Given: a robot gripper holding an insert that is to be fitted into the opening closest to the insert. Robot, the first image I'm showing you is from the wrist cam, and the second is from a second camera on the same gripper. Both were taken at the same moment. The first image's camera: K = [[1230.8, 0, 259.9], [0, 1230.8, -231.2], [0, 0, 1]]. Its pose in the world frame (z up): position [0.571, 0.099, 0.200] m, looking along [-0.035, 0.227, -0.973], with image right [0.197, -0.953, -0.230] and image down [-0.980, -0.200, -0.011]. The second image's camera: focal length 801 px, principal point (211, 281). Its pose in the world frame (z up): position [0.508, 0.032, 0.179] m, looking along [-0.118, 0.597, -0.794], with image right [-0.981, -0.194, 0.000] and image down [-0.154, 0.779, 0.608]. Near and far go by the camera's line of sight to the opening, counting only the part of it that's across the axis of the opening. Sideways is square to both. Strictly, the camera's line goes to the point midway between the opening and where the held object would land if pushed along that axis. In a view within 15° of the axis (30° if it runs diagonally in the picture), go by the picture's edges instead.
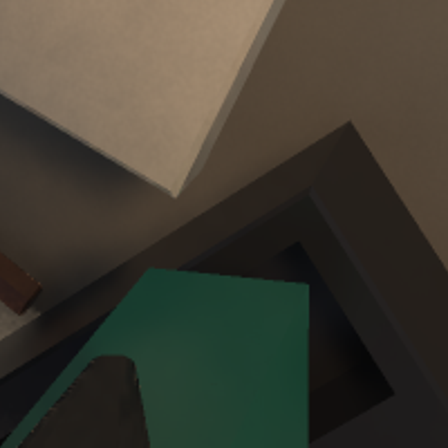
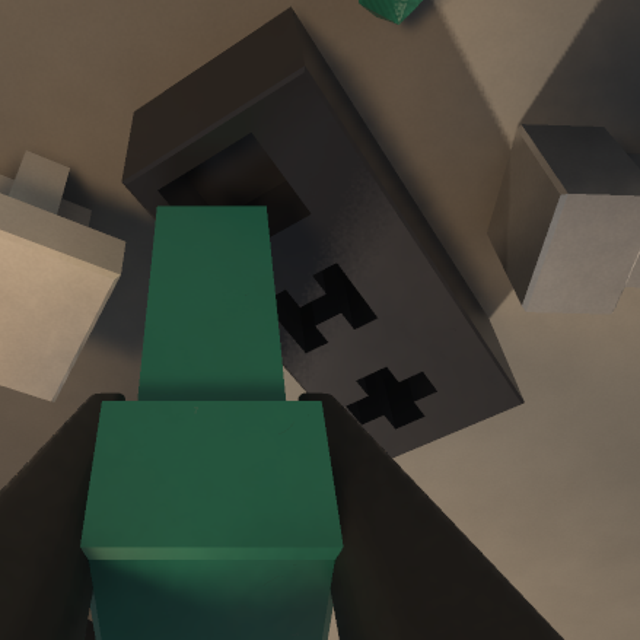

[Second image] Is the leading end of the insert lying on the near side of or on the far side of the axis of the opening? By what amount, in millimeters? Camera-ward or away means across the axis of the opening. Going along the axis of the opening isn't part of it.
3.8 mm to the far side
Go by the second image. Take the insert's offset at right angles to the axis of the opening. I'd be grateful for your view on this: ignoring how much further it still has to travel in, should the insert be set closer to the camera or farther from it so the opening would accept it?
closer
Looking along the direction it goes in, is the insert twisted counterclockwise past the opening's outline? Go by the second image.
No.
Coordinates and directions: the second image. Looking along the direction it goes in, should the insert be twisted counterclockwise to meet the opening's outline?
Yes.
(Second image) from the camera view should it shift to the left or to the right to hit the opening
to the right
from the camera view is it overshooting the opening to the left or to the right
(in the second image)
to the left
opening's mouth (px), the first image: (276, 358)
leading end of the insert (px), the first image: (227, 358)
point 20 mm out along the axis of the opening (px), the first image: (241, 432)
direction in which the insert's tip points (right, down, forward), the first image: [0.23, 0.01, 0.97]
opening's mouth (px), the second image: (235, 202)
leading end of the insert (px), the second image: (211, 250)
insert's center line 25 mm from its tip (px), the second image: (211, 331)
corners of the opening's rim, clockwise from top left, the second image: (157, 190), (251, 132), (311, 214), (220, 264)
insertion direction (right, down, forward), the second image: [0.00, -0.61, 0.79]
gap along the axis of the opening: 12.1 mm
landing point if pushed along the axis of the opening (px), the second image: (211, 218)
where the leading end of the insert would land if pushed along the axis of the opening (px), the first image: (249, 318)
